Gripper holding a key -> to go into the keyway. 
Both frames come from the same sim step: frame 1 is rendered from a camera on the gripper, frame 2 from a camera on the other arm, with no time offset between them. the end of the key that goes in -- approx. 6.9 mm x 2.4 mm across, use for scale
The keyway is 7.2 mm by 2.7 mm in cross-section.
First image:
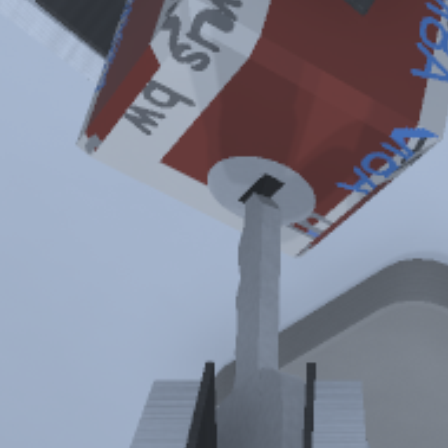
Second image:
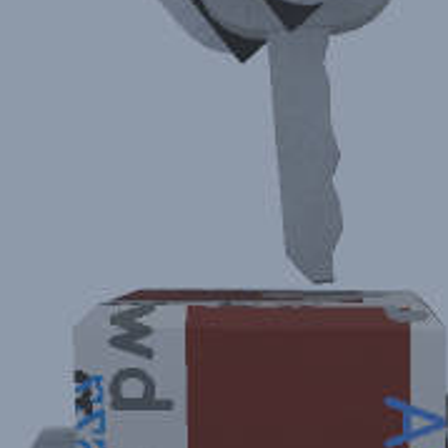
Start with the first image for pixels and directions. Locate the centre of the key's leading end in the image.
(258, 200)

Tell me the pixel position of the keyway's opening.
(261, 191)

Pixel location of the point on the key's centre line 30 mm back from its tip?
(251, 434)

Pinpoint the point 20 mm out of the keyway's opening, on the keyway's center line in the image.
(221, 338)

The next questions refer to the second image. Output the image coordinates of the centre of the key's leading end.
(323, 281)

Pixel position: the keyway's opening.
(323, 294)

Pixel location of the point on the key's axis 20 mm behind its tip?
(305, 79)

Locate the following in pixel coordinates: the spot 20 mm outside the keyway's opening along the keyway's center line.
(323, 86)

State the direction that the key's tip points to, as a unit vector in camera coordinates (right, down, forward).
[0.08, 1.00, 0.02]

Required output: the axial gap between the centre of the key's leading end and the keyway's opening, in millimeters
1.3 mm

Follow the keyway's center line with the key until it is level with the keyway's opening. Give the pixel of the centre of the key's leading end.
(323, 294)

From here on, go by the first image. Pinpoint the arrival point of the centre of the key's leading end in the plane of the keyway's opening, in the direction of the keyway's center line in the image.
(261, 191)

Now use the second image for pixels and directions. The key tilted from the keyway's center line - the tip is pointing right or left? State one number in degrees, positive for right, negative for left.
5

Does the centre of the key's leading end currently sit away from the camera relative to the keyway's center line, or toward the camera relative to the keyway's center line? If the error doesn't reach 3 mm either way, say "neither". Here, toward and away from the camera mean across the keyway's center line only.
neither

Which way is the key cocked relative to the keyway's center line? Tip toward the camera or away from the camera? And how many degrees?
Toward, 10°

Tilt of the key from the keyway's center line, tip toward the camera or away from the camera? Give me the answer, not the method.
Toward
